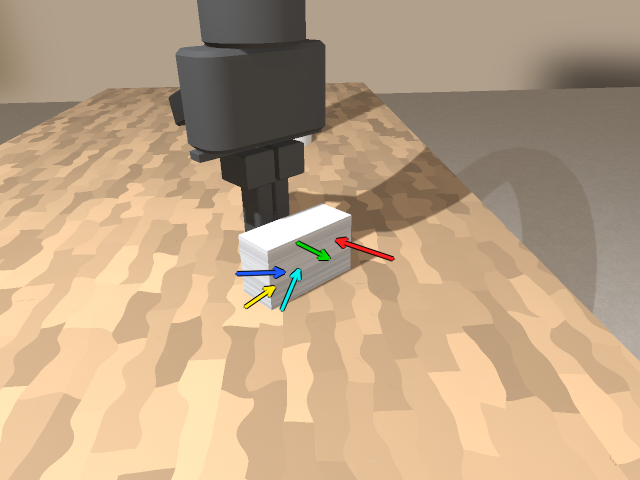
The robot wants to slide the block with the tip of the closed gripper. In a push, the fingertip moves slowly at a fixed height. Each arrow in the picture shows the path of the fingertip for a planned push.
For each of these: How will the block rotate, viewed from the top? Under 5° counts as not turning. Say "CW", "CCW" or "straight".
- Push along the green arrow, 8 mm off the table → CW
